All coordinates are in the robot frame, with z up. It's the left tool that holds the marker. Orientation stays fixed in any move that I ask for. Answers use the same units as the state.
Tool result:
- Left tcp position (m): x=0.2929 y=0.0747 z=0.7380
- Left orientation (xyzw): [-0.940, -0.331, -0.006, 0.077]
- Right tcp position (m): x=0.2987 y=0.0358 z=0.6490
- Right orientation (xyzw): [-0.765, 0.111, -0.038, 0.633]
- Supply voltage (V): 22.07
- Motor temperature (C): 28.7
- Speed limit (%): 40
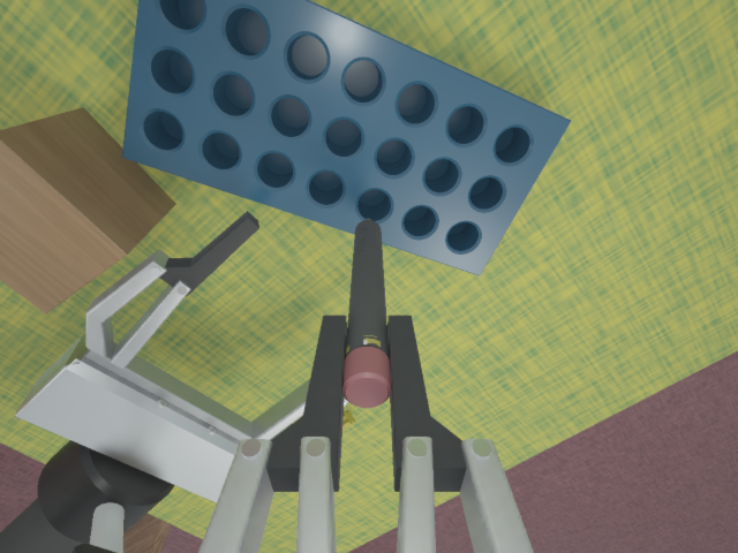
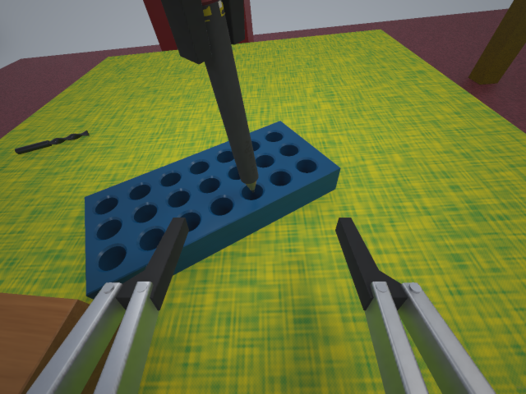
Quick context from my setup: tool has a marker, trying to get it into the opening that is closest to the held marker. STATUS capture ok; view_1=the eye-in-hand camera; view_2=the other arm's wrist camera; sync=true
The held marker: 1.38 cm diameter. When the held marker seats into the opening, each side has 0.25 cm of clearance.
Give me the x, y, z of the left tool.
x=0.2929 y=0.0747 z=0.7380

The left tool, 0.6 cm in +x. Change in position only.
x=0.0060 y=0.0000 z=0.0000

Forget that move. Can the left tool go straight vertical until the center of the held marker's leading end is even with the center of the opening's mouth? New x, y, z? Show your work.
Now at x=0.2929 y=0.0747 z=0.7380
Move by x=0.0000 y=0.0000 z=-0.0052
x: 0.2929 + 0.0000 = 0.2929
y: 0.0747 + 0.0000 = 0.0747
z: 0.7380 - 0.0052 = 0.7328
Answer: x=0.2929 y=0.0747 z=0.7328

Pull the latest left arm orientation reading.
[-0.940, -0.331, -0.006, 0.077]
